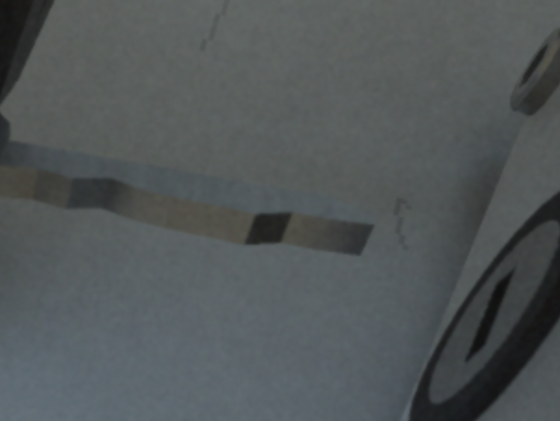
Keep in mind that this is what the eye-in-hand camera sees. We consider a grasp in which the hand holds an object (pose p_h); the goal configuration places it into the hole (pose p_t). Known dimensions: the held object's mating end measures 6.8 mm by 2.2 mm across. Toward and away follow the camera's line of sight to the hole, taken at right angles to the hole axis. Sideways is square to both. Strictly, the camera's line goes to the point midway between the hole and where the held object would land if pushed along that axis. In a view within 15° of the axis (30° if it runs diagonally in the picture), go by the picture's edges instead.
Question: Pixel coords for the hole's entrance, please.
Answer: (490, 315)
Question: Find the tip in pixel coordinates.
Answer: (366, 235)
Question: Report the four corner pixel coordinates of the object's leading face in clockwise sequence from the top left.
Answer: (372, 214), (374, 224), (360, 255), (358, 245)
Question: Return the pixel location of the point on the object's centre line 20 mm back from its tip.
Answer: (87, 184)
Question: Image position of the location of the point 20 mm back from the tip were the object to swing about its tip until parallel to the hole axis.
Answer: (106, 134)
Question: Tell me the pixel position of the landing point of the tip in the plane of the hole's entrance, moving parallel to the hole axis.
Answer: (498, 286)
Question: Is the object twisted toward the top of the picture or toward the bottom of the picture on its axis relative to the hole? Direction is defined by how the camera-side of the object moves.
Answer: Up
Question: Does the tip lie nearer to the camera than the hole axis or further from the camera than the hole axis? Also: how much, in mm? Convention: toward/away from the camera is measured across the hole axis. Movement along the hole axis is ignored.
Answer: Further, 2.6 mm
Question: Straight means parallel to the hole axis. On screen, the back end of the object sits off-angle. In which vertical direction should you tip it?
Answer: Up
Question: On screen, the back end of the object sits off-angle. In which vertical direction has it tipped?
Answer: Down
